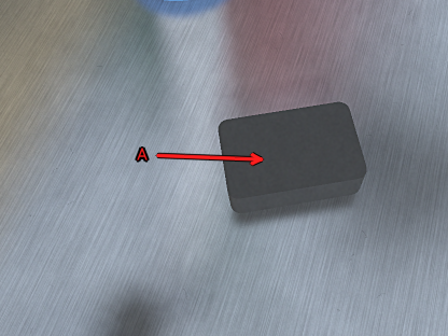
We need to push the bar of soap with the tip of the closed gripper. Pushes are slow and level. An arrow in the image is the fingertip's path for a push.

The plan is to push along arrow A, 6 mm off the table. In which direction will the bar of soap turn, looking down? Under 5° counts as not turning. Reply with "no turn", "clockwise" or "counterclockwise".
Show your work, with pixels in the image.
The push goes from (158, 155) to (260, 159).
In the image, it goes mostly right.
The center of mass is at (290, 157). Projected to the push's height, it's at (289, 161).
The push's line passes through the center of mass.
Pushing right, through the center of mass, slides it with almost no turn.
Answer: no turn
